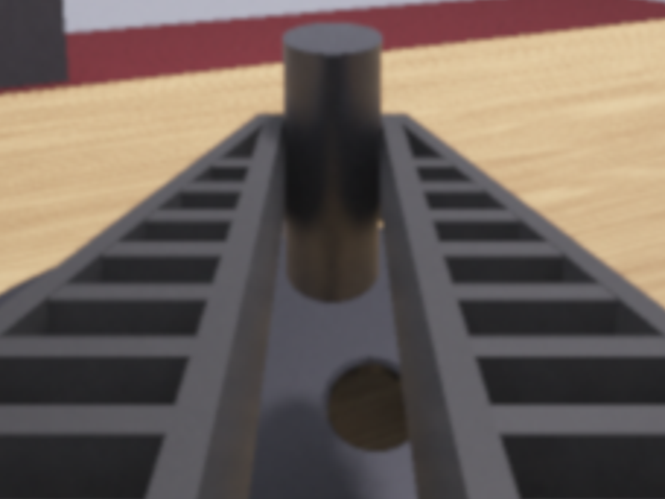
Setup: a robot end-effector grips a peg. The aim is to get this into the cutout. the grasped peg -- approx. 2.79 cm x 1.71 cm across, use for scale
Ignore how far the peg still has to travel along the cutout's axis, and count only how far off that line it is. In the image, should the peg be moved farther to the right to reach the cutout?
Yes
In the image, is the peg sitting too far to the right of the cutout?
No
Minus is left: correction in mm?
7.8 mm
